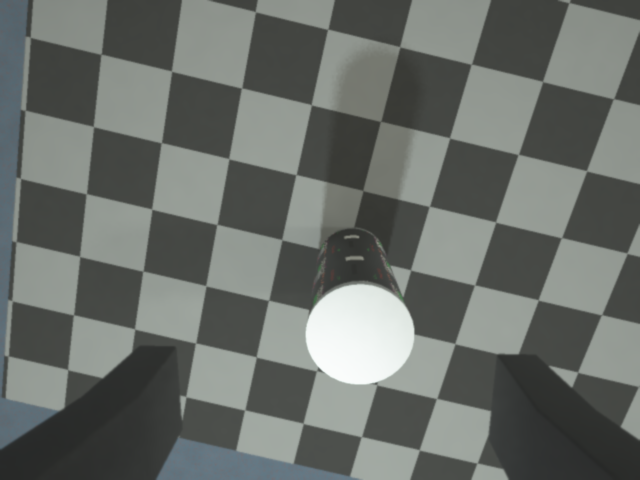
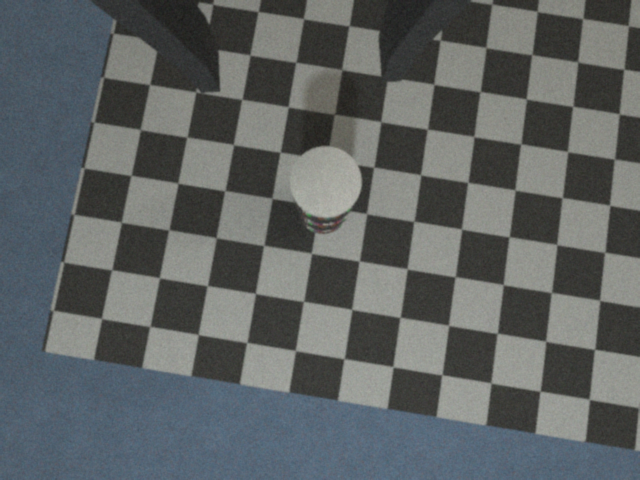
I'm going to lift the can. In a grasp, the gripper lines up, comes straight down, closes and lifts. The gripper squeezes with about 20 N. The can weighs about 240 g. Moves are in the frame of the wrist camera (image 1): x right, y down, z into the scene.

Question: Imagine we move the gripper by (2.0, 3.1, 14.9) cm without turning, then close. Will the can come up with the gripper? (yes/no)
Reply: no

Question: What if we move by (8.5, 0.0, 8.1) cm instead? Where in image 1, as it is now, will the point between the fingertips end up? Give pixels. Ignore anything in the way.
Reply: (525, 328)

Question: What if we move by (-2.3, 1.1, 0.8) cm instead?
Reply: (247, 423)
